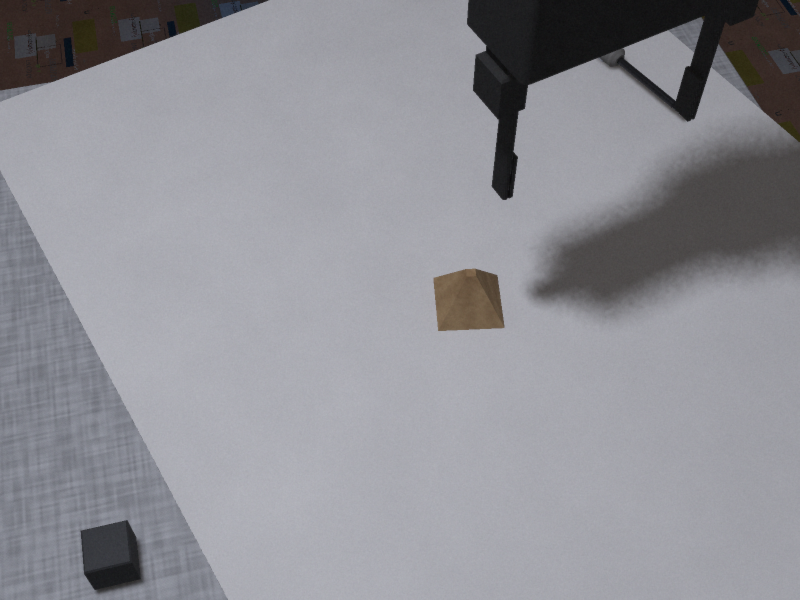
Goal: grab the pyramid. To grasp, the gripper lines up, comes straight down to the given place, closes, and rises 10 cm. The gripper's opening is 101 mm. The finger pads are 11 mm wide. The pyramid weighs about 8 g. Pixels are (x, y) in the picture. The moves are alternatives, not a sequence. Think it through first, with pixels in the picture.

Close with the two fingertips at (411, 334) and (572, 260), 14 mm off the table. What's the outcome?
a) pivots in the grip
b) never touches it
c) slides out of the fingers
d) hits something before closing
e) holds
Way in: clear.
The fingers overlap it by 10 mm from their tips.
They meet a corner or a slope.
That's too steep for friction to hold.
Answer: c

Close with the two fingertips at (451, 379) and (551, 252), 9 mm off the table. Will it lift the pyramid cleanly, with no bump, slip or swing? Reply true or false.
Way in: clear.
The fingers overlap it by 1 mm from their tips.
They meet a corner or a slope.
That's too steep for friction to hold.
Answer: false
